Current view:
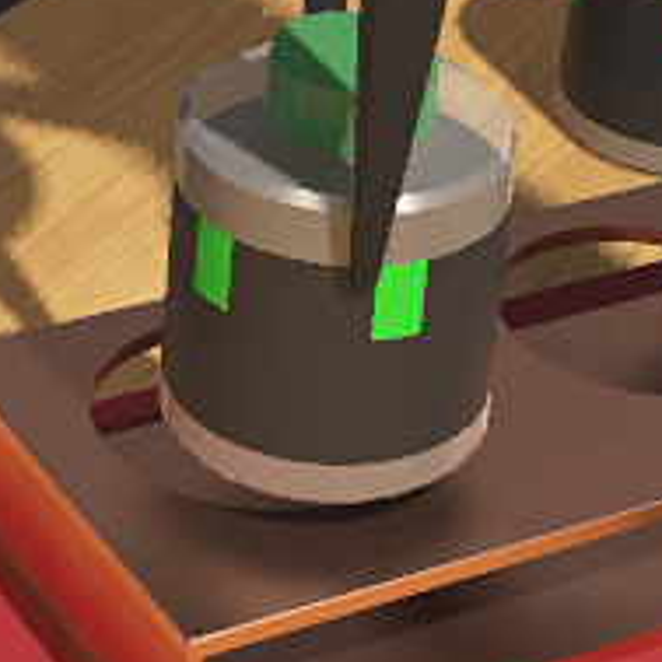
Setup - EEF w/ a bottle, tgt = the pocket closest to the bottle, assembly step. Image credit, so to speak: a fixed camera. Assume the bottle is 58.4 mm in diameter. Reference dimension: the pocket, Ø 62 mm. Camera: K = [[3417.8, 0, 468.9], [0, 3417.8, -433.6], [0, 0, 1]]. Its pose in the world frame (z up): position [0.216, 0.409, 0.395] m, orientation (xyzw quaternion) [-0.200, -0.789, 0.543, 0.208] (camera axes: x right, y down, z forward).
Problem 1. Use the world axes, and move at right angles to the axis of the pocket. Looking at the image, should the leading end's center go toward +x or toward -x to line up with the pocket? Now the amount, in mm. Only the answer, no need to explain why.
+x, 3 mm
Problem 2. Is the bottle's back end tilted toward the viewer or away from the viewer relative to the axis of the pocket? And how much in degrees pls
Toward, 1°
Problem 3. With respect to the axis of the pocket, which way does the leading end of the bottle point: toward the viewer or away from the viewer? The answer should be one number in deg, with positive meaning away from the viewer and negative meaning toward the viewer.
1
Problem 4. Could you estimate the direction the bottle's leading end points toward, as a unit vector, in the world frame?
[-0.03, -0.01, -1.00]
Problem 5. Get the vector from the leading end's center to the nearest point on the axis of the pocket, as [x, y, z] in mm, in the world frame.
[3.4, -15.0, 0.0]
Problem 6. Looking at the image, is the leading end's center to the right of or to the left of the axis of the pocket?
Right
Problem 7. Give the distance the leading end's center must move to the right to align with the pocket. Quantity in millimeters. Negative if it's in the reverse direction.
-11
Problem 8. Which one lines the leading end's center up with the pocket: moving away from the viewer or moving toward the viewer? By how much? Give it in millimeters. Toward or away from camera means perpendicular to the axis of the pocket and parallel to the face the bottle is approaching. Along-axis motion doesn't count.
Away, 11 mm
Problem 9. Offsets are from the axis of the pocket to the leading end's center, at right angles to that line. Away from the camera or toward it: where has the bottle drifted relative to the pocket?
Toward it
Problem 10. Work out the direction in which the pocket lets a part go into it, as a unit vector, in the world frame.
[0.00, 0.00, -1.00]
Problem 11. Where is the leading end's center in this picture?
[323, 409]
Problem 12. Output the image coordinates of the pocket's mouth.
[260, 408]
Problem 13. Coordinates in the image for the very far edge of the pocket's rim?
[271, 317]
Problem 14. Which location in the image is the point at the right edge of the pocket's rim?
[430, 426]
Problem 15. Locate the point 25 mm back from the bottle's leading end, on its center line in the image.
[333, 288]
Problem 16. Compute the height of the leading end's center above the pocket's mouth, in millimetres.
8 mm
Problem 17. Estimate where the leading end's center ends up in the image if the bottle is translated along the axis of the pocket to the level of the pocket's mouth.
[318, 448]
